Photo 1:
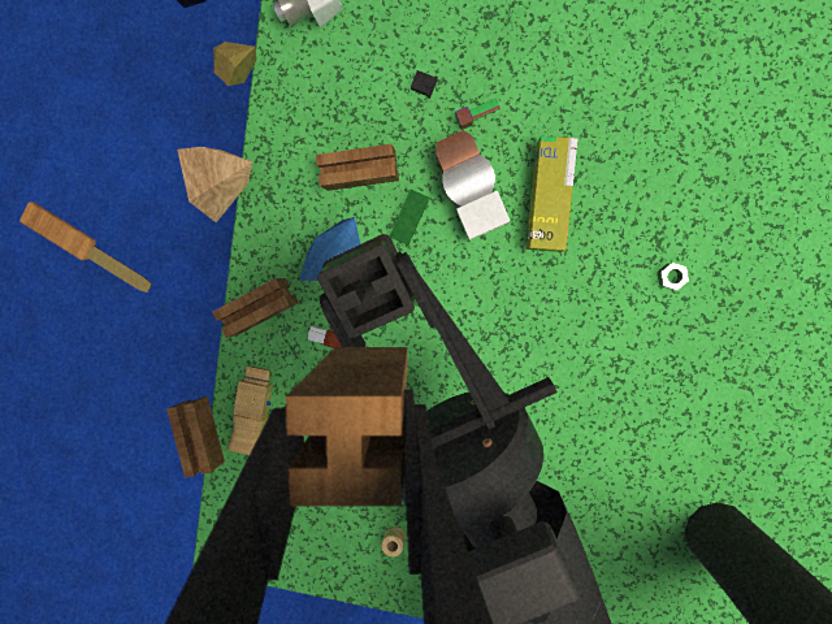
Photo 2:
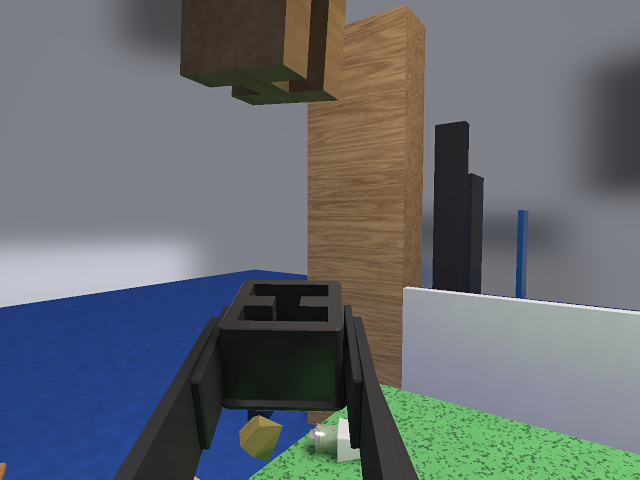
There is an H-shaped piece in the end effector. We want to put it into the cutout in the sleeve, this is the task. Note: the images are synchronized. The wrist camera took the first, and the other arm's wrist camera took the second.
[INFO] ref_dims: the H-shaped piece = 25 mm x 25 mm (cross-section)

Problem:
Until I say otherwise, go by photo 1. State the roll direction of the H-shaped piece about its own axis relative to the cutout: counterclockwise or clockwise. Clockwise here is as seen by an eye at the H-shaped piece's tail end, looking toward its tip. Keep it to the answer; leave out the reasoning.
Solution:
Clockwise
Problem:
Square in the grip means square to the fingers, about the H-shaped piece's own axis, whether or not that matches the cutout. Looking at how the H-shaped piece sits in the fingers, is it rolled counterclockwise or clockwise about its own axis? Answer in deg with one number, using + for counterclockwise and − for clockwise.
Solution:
-0.6
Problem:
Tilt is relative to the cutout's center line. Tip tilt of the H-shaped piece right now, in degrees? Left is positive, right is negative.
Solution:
-3.7°
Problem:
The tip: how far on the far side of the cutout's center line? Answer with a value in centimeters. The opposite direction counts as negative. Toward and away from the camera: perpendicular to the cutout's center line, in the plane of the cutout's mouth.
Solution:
+1.45
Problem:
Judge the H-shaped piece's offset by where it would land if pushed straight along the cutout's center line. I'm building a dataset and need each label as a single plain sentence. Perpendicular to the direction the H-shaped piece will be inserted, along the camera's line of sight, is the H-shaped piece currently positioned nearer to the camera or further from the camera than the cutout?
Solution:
It is positioned further from the camera.
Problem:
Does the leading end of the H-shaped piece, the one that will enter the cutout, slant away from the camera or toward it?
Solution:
away
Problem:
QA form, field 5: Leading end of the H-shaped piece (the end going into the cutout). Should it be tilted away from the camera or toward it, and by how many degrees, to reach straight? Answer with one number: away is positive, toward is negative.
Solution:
-10.3°
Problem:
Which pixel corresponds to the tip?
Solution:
(371, 382)
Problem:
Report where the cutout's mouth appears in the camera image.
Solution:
(366, 293)
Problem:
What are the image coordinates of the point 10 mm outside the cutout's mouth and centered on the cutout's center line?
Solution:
(364, 298)
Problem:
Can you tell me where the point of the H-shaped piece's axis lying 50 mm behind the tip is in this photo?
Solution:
(352, 432)
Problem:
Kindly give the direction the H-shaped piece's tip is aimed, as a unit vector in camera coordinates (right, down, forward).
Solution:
[0.00, -0.10, 1.00]
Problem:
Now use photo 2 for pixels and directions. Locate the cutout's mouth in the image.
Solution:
(287, 300)
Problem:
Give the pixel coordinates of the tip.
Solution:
(265, 88)
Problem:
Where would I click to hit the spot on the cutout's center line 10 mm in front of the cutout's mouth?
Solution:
(286, 270)
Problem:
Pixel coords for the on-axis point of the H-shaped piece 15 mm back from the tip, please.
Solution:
(268, 17)
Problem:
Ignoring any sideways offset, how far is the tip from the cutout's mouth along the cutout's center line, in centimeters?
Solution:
5.99 cm
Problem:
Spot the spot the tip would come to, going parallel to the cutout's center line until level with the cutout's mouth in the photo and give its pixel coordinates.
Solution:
(274, 330)
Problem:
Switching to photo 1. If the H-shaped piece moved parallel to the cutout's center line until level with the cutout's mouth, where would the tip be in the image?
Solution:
(380, 327)
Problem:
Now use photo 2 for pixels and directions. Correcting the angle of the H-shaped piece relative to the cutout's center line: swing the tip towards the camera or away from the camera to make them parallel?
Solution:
Away
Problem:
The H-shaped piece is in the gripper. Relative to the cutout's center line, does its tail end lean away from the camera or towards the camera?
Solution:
Away
